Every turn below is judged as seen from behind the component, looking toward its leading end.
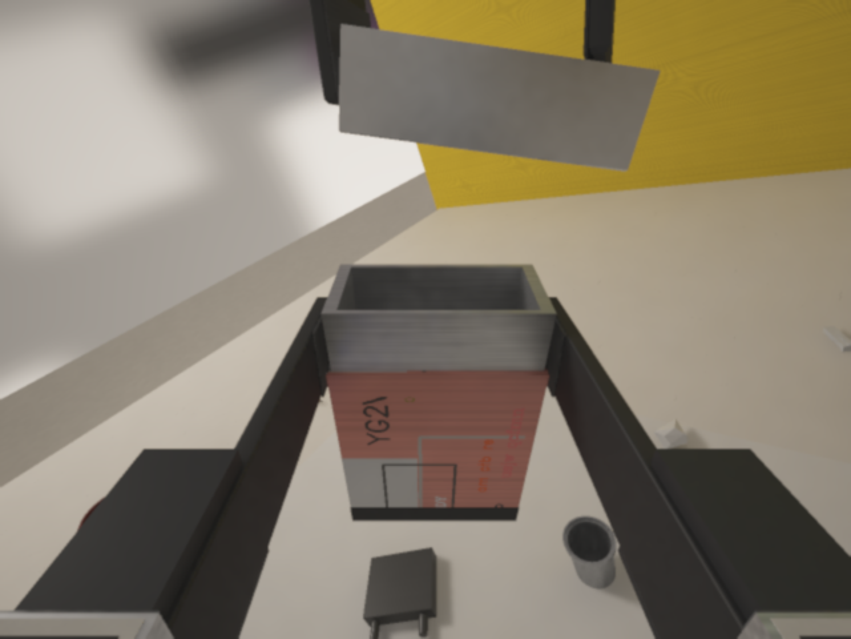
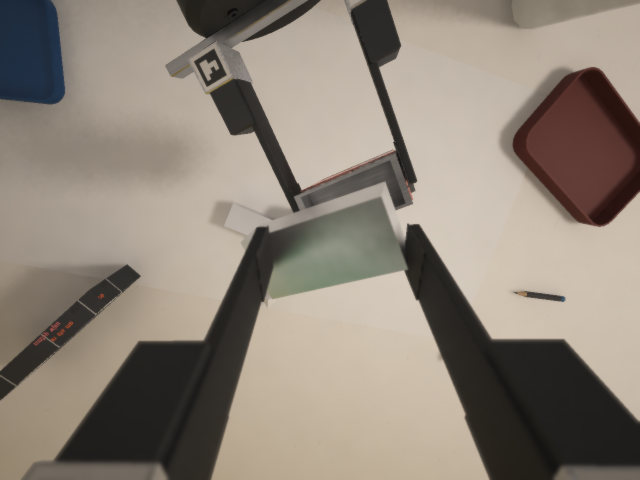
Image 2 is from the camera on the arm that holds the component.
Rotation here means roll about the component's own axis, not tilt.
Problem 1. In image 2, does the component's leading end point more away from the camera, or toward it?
Away
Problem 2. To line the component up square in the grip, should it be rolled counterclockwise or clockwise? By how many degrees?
Clockwise, 23 degrees
